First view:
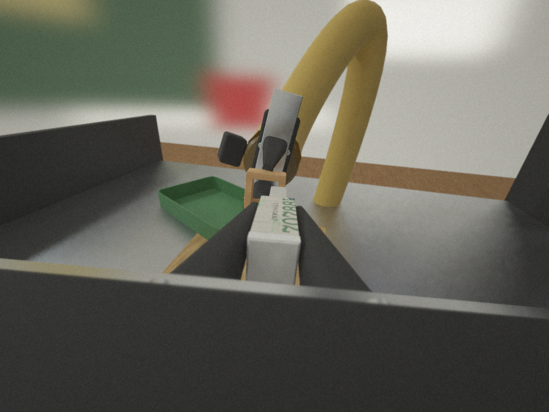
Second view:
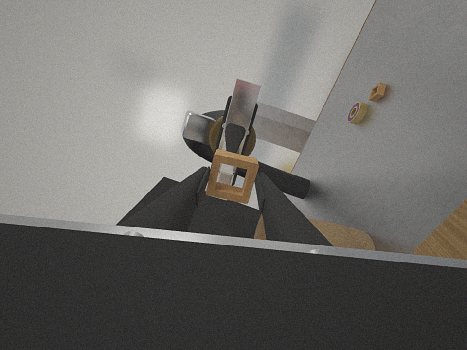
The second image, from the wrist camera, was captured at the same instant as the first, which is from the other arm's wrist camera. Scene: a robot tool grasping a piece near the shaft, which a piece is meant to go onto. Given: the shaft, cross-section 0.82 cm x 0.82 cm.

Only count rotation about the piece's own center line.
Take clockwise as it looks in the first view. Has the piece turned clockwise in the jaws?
no
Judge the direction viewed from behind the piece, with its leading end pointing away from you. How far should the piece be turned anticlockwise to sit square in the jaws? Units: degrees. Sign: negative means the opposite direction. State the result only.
8
